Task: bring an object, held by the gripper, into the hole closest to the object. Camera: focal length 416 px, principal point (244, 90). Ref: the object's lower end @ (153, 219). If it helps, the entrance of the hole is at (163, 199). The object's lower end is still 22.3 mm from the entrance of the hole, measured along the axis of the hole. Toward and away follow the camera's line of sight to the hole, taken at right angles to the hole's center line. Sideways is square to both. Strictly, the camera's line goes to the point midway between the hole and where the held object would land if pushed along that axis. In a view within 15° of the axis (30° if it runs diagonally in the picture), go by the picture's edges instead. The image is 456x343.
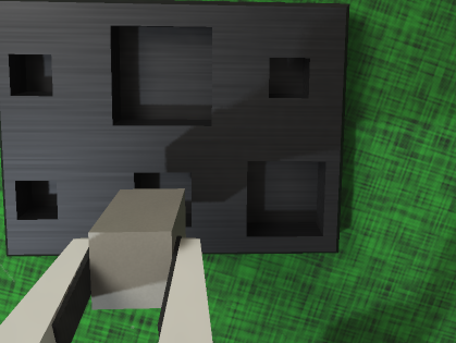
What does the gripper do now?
Move the object 0.7 mm right and 0.9 mm to the far side. Then slide it straight in.
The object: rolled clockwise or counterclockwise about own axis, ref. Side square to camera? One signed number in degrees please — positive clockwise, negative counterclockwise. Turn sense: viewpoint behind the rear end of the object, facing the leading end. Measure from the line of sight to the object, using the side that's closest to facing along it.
-24
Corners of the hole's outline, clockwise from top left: (133, 172), (191, 172), (191, 226), (134, 227)
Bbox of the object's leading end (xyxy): [120, 188, 186, 250]
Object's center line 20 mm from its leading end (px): (142, 245)
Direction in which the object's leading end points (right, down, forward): [-0.03, -0.12, 0.99]
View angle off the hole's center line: 23°
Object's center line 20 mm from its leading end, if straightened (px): (143, 245)
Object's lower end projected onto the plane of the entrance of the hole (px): (162, 197)
